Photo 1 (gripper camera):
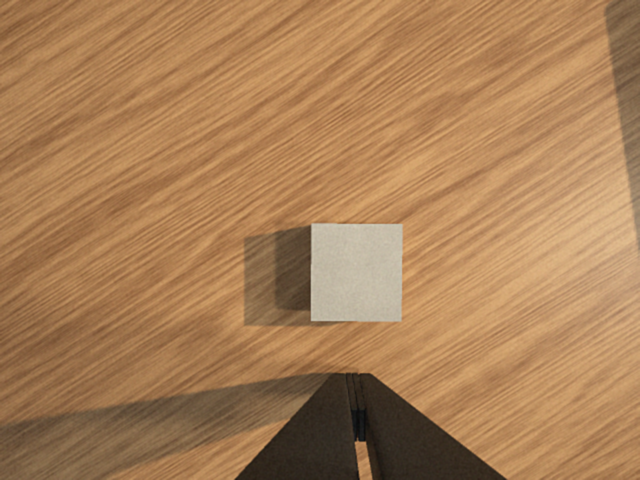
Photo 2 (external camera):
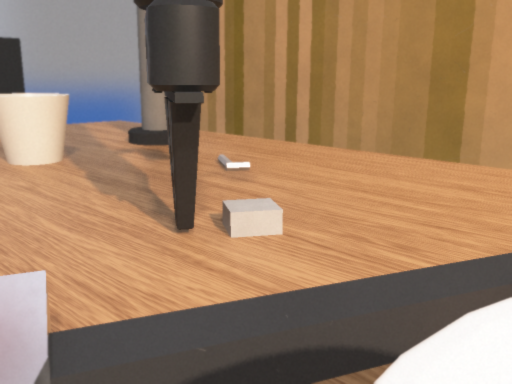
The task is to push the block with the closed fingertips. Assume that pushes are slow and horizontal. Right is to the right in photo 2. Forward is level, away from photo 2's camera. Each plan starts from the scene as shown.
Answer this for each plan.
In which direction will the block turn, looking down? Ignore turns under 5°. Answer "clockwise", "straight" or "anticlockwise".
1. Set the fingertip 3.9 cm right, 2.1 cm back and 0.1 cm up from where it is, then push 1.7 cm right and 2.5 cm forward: anticlockwise
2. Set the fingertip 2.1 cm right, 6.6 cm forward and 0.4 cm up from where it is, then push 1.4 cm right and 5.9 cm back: anticlockwise
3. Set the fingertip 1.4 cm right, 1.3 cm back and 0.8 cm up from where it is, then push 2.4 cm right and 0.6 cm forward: anticlockwise
